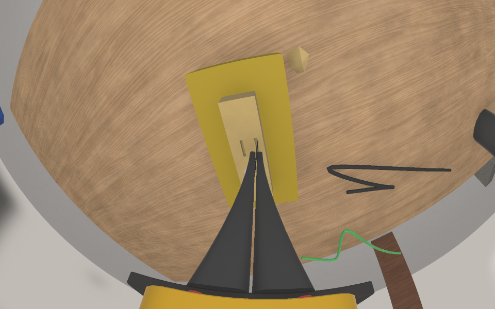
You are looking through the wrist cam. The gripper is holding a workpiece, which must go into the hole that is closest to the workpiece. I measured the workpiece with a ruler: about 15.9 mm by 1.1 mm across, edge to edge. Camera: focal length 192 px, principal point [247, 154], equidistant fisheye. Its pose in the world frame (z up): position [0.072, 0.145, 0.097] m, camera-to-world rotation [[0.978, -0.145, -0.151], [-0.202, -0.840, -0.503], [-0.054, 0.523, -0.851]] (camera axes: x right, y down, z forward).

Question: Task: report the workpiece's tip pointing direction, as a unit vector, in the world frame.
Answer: [-0.03, -0.23, -0.97]
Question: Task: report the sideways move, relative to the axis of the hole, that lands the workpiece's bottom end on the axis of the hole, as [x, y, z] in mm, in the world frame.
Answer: [0.1, -0.1, 0.0]
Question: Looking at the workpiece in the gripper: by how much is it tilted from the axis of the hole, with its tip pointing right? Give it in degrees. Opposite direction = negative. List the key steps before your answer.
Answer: Tip at [256, 148]
30 mm back along its center line: [256, 159]
If it were straight, that would be at [256, 168]
The difference has a component of 0.5 px left
At about 1.36 px/mm, that's 0.5 / 1.36 = 0.4 mm
Its tail end leans asin(0.4 / 30) = 1° that way, so its tip points right
So: 1
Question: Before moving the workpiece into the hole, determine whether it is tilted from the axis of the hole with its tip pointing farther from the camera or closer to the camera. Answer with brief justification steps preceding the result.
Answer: Tip at [256, 148]
30 mm back along its center line: [256, 159]
If it were straight, that would be at [256, 168]
The difference has a component of 7.8 px closer to the camera
At about 1.12 px/mm, that's 7.8 / 1.12 = 7.0 mm
Its tail end leans asin(7.0 / 30) = 13° that way, so its tip points farther from the camera
So: Farther
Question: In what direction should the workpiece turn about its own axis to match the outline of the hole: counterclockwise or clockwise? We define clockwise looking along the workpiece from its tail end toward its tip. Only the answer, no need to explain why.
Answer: Counterclockwise
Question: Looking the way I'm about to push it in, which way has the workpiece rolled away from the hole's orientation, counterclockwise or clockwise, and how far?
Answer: Clockwise, 15°.
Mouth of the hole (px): [257, 146]
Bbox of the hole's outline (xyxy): [254, 138, 259, 154]
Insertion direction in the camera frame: [0.05, -0.52, 0.85]
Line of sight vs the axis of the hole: 29°
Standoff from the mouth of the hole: 3.1 mm
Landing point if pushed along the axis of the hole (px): [256, 146]
